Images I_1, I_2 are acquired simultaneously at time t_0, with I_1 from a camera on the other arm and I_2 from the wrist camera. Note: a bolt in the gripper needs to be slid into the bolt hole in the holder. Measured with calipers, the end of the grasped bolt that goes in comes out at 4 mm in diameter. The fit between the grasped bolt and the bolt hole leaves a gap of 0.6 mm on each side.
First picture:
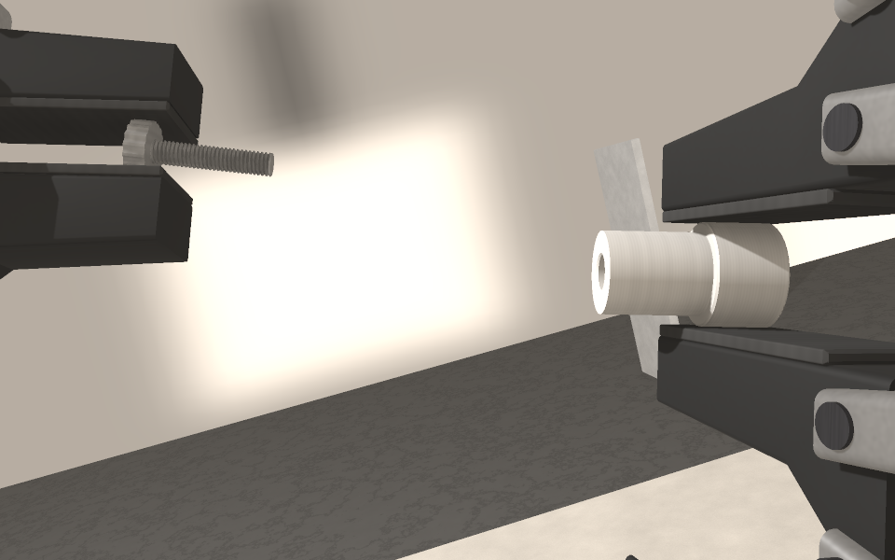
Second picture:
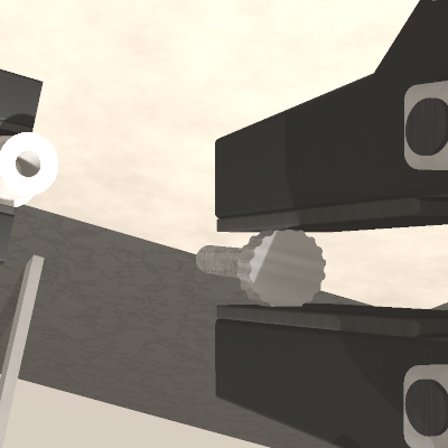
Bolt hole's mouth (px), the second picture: (28, 163)
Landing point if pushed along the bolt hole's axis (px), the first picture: (583, 171)
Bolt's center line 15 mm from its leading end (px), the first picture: (177, 154)
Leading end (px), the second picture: (208, 259)
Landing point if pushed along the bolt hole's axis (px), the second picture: (79, 262)

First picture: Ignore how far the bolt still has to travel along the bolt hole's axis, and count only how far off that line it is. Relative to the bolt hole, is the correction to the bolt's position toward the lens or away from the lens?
Toward the lens

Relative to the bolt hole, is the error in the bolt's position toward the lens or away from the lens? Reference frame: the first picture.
Away from the lens

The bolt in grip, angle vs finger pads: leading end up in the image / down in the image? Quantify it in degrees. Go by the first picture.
3.8 degrees down

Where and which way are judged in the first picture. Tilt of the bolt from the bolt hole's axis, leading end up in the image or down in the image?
Down

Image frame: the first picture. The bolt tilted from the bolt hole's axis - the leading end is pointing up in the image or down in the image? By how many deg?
5.1 degrees down
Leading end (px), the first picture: (272, 164)
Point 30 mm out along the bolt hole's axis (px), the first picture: (392, 268)
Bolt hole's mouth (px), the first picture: (600, 272)

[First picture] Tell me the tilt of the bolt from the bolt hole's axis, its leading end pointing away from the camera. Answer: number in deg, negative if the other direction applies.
3.5
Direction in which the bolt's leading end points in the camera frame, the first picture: [0.99, 0.10, 0.08]

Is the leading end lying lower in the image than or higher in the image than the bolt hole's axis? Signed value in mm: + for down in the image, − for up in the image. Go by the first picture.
-15

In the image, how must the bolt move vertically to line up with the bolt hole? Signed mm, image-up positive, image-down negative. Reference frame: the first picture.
-15 mm
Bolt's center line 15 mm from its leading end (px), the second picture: (259, 265)
